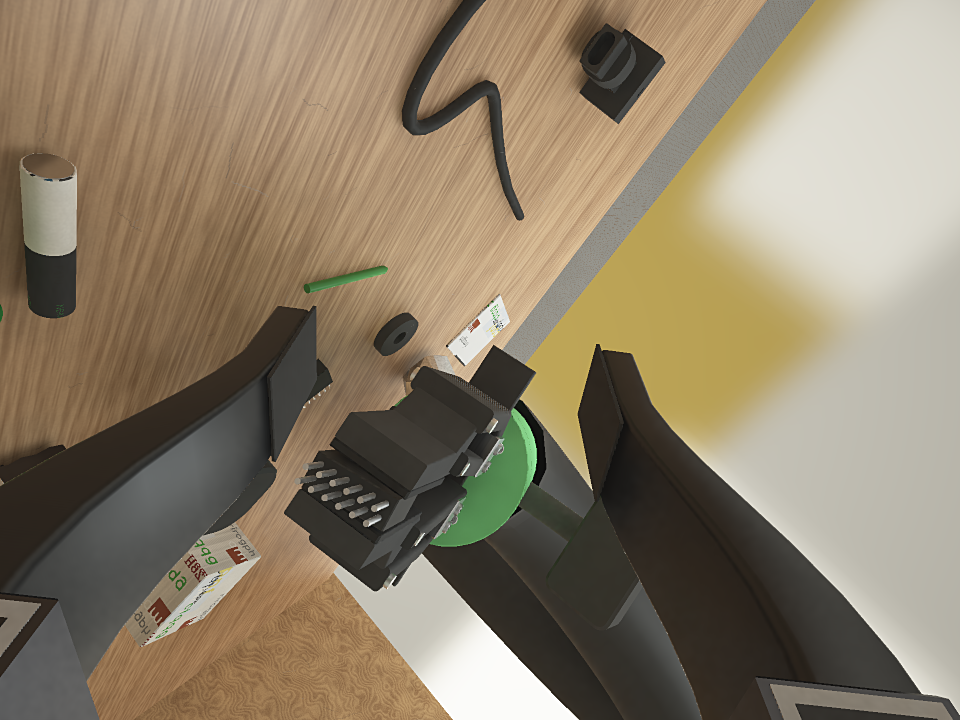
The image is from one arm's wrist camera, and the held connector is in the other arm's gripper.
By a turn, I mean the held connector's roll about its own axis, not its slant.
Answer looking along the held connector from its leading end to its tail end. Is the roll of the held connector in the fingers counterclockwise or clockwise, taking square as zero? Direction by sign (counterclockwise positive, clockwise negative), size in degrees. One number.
5.0
